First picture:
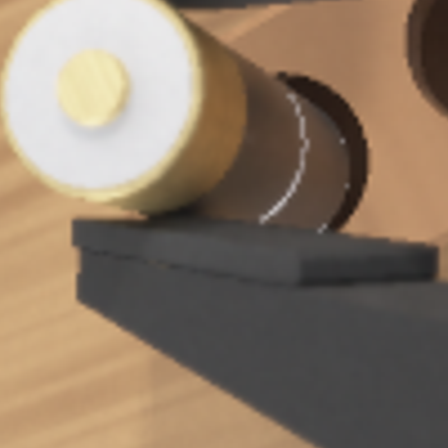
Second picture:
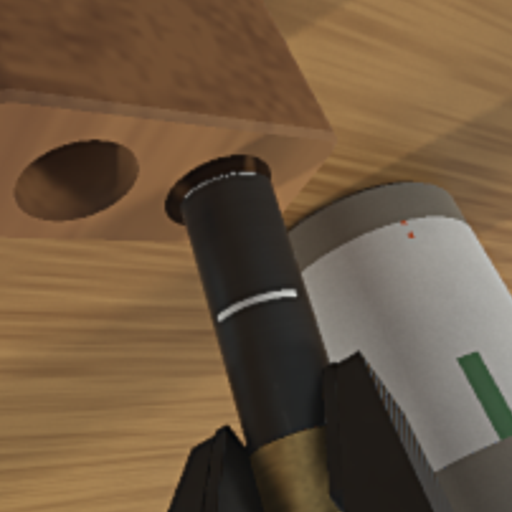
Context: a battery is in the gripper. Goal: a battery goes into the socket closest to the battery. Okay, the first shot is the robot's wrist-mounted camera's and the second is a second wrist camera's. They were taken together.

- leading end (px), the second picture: [226, 195]
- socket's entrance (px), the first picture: [280, 162]
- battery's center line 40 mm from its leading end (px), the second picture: [303, 452]
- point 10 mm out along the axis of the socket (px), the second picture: [241, 244]
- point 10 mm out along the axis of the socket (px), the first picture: [262, 165]

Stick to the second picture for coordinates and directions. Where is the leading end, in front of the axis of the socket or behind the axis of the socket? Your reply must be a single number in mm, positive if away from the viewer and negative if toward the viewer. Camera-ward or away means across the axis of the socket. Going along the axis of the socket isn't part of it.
-0.1
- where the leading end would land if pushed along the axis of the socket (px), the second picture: [223, 189]
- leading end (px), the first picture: [277, 171]
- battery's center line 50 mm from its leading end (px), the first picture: [97, 89]

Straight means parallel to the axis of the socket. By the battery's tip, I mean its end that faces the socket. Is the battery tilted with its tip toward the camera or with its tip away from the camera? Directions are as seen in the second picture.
It's tilted 6° with its tip toward the camera.

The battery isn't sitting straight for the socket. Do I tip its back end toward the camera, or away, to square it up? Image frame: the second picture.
Toward
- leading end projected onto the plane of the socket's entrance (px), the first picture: [279, 171]
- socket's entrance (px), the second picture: [218, 191]
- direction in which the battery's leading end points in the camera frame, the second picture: [-0.29, -0.87, 0.40]
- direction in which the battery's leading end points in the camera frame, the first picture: [0.47, 0.18, 0.86]

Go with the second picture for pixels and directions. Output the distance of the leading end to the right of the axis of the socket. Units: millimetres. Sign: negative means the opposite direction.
0.8

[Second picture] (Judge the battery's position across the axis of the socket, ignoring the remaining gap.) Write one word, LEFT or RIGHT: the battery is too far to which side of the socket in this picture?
RIGHT

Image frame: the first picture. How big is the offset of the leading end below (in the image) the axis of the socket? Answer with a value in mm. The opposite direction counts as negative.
0.8

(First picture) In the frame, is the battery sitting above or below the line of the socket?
Below
